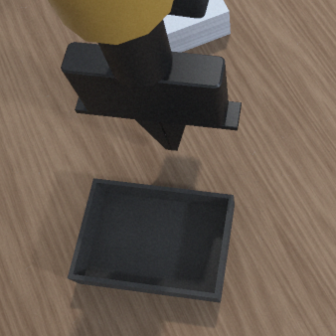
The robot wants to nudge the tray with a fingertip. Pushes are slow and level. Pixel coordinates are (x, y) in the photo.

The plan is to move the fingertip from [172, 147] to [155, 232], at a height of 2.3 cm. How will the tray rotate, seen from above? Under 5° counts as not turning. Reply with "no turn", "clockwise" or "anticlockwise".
no turn
